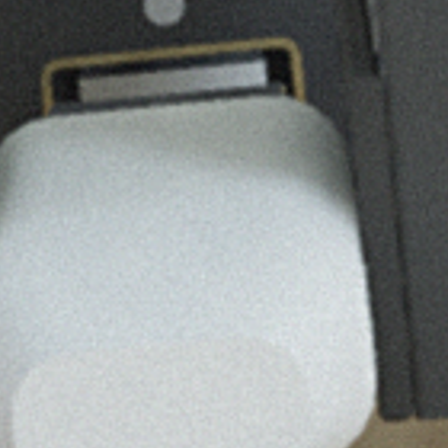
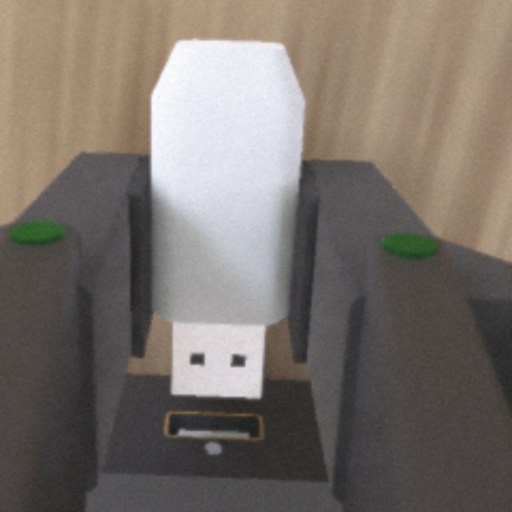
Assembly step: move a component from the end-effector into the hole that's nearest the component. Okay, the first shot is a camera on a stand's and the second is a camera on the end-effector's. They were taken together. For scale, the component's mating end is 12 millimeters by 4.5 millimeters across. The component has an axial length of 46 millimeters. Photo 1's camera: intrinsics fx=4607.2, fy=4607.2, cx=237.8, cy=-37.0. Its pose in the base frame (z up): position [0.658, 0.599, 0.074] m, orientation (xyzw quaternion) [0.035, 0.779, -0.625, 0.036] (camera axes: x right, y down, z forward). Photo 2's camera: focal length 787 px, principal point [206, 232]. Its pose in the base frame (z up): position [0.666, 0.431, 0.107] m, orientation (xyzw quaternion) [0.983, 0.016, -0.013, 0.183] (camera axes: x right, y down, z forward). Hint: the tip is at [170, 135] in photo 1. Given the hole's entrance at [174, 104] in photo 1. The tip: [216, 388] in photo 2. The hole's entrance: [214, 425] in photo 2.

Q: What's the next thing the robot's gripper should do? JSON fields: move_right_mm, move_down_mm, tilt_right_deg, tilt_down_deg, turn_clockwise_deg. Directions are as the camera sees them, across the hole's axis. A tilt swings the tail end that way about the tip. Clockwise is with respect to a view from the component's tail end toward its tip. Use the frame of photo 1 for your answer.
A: {"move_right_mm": 0.2, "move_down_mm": -0.1, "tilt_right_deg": 0, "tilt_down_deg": 0, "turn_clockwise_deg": 0}
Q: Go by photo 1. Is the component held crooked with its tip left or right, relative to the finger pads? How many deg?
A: 0°
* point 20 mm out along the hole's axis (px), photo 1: [173, 207]
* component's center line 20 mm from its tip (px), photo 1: [167, 246]
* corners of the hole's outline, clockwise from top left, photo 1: [48, 68], [291, 44], [300, 140], [59, 163]
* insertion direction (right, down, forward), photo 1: [-0.01, -0.22, 0.98]
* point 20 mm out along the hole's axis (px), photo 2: [218, 294]
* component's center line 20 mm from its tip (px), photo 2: [222, 251]
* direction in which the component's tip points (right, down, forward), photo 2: [-0.03, 0.93, 0.35]
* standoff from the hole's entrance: 5.9 mm
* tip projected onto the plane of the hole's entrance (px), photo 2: [215, 425]
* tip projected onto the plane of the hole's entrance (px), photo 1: [171, 106]
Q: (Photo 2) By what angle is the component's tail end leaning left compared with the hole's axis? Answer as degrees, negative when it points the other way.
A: 0
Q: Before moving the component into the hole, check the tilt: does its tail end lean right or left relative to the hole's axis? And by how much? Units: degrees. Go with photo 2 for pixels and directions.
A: 0°
